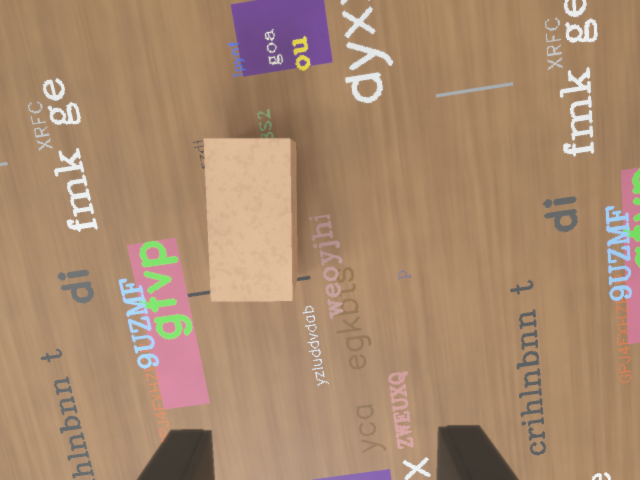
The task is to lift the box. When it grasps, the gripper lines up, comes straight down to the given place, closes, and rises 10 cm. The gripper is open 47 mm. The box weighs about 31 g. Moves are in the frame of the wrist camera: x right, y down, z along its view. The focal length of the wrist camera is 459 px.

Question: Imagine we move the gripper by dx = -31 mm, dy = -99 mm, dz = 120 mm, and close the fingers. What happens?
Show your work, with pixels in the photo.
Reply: Open fingertips: (207, 134) and (306, 132)
Their height above the table: 24 mm
Way in: clear.
The fingers overlap it by 23 mm from their tips.
Width at the pads: 36 mm
Once gripped, the pads press on it head-on.
Weight: about 31 g
Center of mass: (256, 216), 35 mm horizontally from the middle of where it's gripped
The pads can hold that.
Answer: It's held firmly, and lifts cleanly.
